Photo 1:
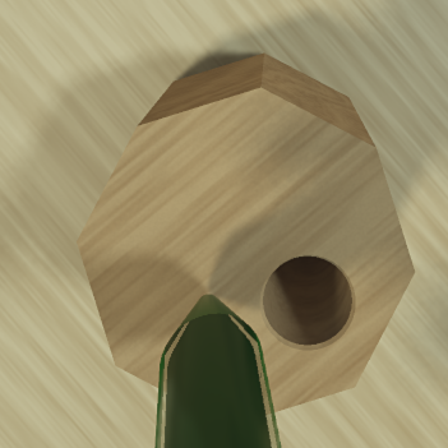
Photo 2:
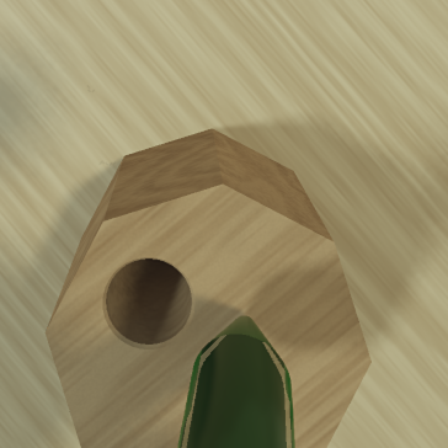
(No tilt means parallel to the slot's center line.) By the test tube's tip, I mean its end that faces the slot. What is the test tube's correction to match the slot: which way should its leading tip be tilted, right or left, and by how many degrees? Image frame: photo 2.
Left, 9 degrees

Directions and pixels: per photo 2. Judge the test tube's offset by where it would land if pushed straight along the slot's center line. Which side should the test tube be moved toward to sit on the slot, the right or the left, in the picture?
left

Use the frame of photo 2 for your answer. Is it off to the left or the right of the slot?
right

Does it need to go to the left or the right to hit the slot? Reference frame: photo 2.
left

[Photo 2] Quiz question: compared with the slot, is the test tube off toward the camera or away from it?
Away from it
